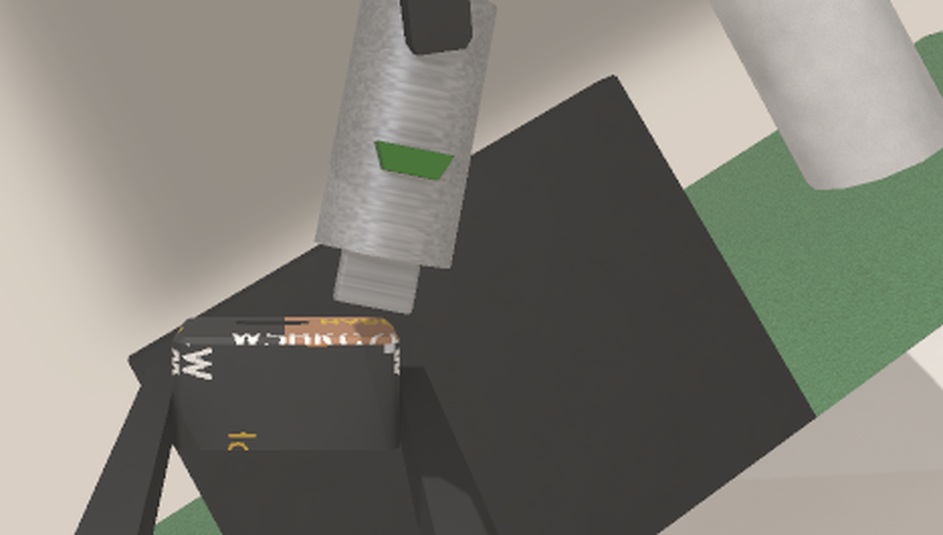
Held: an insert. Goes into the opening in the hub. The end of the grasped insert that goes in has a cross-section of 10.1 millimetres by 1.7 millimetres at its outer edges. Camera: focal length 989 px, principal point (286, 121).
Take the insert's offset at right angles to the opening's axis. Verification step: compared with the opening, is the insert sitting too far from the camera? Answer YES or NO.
NO
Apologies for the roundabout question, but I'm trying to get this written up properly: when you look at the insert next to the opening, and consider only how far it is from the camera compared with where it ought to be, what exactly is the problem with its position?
It's too close to the camera
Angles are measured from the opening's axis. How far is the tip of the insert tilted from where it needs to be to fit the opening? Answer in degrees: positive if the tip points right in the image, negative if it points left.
-11°
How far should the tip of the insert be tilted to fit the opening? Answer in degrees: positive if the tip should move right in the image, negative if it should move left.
+11°
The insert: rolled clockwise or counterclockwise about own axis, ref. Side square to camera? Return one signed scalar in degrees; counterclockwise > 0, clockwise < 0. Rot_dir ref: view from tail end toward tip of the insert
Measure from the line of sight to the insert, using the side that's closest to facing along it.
10
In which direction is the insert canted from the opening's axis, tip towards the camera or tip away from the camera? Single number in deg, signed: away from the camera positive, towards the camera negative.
-4
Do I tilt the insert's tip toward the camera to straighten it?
No.
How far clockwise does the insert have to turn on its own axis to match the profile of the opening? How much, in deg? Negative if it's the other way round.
4
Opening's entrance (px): (272, 322)
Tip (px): (372, 306)
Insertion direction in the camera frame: [0.00, 1.00, -0.01]
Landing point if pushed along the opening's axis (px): (372, 367)
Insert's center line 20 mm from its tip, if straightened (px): (371, 146)
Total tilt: 12 degrees
